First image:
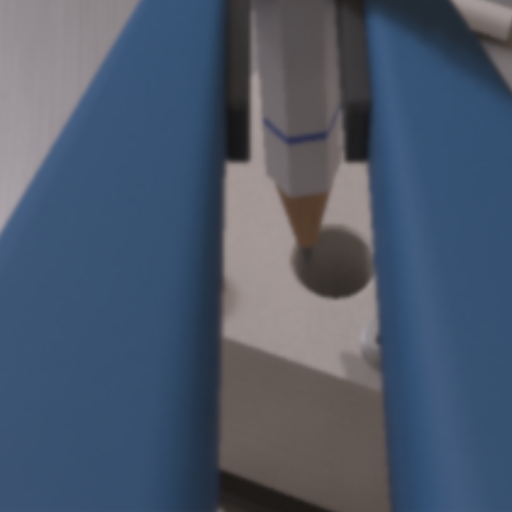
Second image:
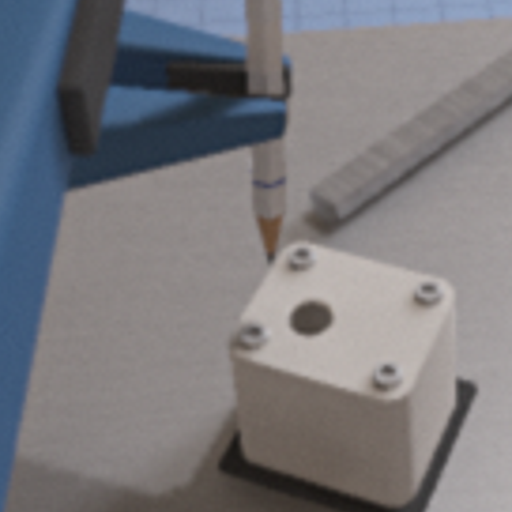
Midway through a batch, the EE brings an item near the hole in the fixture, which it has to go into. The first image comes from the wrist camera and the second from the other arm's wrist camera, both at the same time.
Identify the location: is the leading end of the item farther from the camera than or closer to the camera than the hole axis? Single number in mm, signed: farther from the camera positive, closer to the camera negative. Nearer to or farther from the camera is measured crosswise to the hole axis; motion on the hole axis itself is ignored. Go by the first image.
-8.3

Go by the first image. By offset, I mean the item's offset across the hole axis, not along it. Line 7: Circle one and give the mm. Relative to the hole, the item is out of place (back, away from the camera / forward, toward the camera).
Forward, toward the camera, 8.3 mm

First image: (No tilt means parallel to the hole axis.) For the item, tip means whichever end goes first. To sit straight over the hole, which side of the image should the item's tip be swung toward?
Left

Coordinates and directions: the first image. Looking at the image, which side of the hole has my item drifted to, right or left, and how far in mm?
Left, 3.2 mm

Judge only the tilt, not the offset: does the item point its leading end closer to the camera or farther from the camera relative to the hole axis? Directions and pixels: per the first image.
Closer
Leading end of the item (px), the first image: [307, 260]
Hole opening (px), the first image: [334, 261]
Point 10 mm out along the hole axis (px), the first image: [338, 214]
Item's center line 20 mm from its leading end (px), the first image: [302, 144]
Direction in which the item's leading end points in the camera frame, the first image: [0.04, 0.76, 0.65]
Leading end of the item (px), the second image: [270, 264]
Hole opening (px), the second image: [310, 317]
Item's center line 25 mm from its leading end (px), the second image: [268, 174]
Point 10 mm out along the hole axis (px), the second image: [307, 285]
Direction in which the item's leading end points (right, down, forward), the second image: [-0.02, 0.88, 0.48]
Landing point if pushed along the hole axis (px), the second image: [275, 304]
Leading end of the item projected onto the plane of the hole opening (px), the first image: [304, 319]

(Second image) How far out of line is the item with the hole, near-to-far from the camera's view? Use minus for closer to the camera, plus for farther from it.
+5.0 mm

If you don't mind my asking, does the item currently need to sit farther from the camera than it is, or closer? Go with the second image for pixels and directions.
closer
